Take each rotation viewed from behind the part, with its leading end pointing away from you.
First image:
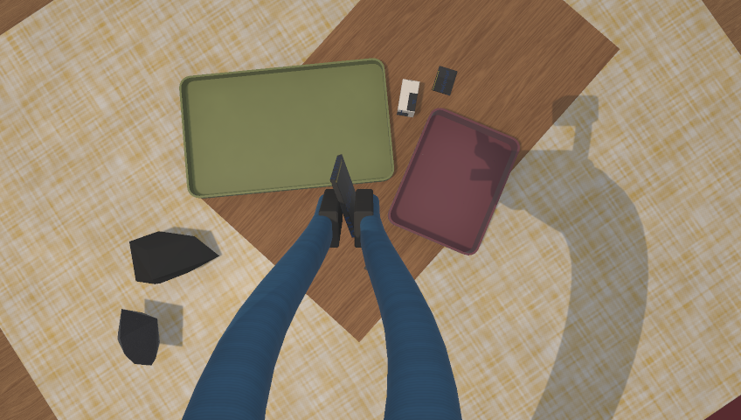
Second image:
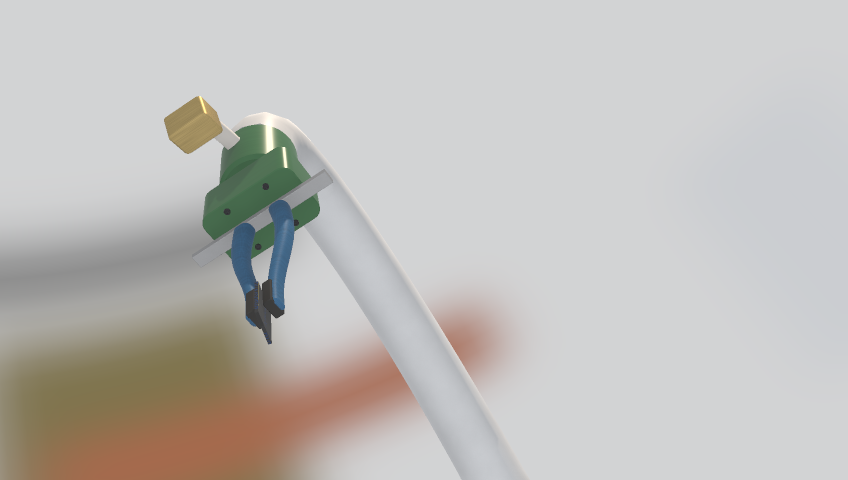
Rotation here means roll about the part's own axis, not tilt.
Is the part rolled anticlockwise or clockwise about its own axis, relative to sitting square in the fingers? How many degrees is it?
Anticlockwise, 18°
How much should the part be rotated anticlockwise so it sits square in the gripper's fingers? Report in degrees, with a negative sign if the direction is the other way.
-18
